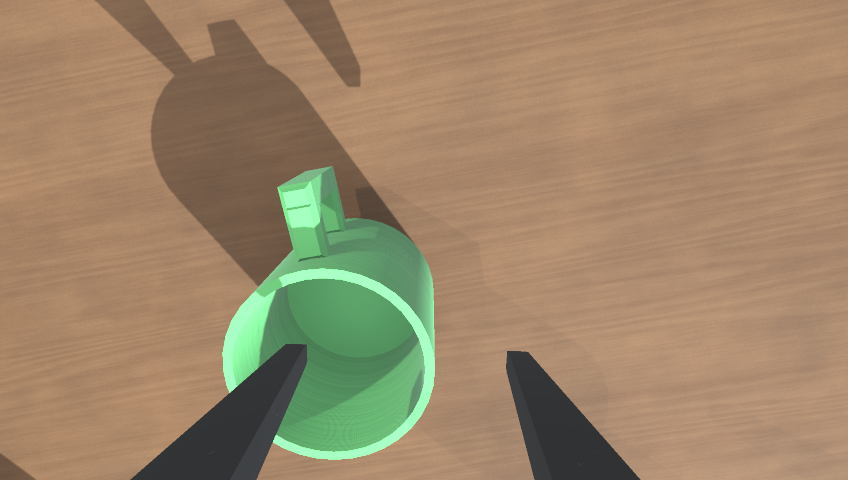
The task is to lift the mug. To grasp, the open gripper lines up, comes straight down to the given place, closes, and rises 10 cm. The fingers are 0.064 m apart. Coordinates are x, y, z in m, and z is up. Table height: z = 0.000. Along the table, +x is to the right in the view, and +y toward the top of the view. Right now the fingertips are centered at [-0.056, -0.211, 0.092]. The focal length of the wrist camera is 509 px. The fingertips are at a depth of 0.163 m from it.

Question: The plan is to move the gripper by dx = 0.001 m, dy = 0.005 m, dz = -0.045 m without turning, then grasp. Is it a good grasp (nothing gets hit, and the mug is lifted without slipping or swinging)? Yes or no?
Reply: Yes

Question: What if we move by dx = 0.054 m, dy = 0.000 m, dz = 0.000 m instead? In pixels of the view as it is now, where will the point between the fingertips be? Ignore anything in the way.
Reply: [576, 357]

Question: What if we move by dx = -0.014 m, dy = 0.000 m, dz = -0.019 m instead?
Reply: [370, 329]

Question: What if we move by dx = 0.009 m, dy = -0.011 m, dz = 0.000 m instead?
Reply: [435, 385]

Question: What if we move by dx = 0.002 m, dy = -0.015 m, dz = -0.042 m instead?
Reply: [416, 339]

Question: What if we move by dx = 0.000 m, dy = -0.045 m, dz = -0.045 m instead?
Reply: [412, 401]

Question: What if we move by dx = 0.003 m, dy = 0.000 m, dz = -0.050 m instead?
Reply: [418, 298]

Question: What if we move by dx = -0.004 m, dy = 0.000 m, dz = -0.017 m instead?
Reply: [397, 333]

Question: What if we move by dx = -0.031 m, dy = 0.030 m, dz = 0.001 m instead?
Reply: [304, 268]
